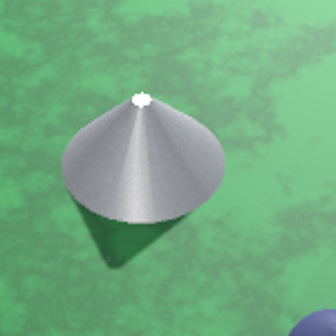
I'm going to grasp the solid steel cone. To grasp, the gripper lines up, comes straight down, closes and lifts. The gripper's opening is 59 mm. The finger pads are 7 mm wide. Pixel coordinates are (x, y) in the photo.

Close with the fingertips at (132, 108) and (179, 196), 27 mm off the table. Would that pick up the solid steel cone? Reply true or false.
false
